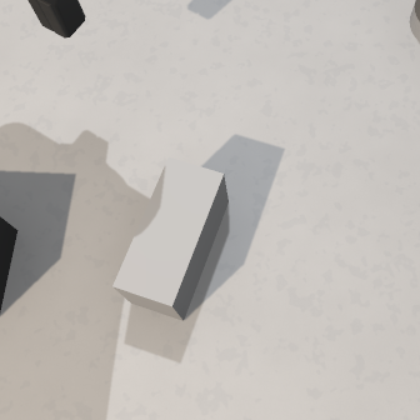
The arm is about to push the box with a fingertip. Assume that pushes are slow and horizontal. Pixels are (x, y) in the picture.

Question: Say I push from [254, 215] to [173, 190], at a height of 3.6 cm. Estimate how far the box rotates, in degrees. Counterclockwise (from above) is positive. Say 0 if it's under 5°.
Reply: 43
